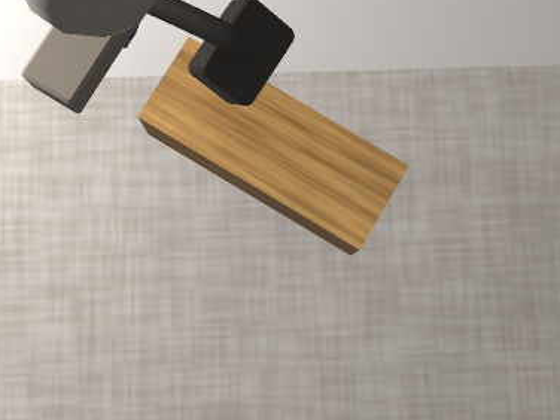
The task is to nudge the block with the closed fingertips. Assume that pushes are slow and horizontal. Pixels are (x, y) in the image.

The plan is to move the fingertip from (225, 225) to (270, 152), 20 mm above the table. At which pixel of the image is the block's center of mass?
(271, 149)

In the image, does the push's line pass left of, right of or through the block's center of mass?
Through it

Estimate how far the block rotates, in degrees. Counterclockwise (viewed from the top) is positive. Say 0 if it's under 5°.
0
